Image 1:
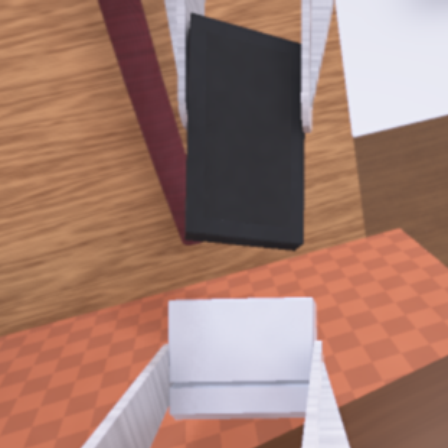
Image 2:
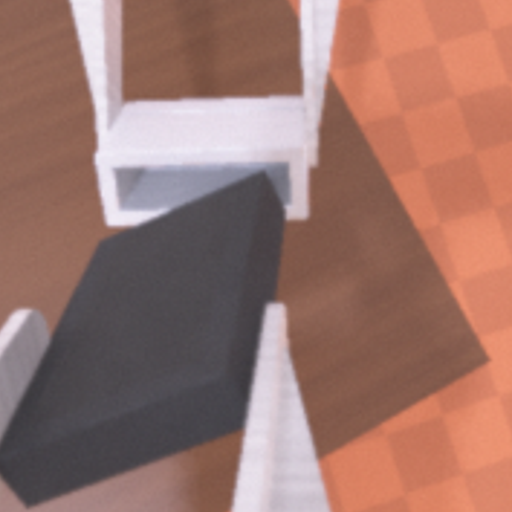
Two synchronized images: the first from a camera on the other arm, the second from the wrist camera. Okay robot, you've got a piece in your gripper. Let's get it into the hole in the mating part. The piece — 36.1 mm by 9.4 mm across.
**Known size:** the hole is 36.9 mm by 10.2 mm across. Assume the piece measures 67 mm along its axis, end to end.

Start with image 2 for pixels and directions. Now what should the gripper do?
Turn the piece 23° clockwise, as seen from its back end. Then slide it straight in.
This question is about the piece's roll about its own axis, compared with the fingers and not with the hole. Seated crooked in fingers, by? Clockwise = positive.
-23°
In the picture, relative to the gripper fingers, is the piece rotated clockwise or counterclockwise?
It's rotated counterclockwise.
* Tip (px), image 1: x=245, y=242
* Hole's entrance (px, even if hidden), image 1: x=245, y=302
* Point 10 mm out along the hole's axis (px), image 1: x=245, y=270
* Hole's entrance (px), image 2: x=203, y=187
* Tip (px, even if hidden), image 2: x=192, y=224
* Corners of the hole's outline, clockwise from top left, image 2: x=112, y=167, x=288, y=161, x=291, y=206, x=120, y=212
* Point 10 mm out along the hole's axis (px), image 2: x=198, y=206
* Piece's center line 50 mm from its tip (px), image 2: x=144, y=372
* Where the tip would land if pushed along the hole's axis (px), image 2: x=203, y=186
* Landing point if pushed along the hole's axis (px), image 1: x=246, y=302
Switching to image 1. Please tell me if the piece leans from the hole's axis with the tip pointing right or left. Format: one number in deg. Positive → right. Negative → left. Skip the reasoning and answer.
-1
